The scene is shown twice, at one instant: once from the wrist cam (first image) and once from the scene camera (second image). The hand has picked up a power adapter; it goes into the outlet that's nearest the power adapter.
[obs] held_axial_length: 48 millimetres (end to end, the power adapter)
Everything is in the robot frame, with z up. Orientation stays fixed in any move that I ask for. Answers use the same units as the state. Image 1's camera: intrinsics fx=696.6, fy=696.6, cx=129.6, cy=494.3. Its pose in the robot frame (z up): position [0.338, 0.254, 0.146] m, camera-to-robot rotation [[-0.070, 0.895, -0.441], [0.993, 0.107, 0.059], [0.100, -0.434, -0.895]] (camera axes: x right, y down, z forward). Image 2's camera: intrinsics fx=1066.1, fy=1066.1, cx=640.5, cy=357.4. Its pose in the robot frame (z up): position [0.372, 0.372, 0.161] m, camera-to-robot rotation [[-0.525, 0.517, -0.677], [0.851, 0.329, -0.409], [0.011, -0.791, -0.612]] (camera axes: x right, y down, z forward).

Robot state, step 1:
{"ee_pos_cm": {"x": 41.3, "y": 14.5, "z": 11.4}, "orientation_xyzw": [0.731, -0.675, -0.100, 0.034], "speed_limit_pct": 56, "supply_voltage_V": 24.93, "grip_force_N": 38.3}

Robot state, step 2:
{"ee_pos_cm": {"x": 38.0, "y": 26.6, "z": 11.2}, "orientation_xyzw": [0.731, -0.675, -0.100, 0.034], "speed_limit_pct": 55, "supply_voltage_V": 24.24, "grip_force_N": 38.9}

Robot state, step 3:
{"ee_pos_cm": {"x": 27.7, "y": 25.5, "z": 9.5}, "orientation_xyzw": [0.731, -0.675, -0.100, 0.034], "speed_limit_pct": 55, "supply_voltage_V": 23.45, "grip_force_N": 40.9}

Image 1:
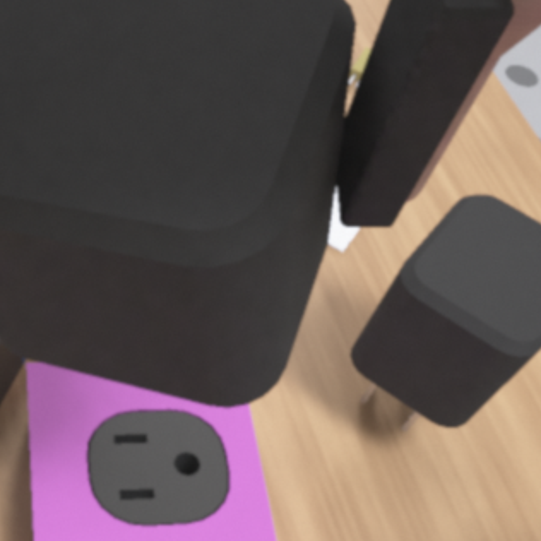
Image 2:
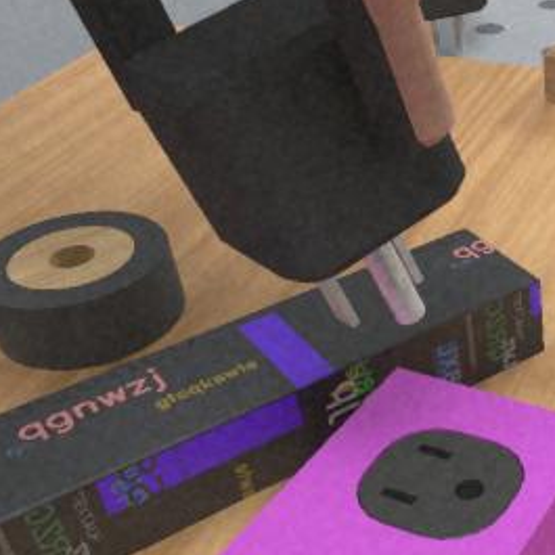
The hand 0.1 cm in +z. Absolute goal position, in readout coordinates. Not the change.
{"x": 27.7, "y": 25.5, "z": 9.6}

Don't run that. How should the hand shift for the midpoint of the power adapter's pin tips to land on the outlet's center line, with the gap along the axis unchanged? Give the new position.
{"x": 27.5, "y": 25.7, "z": 9.5}
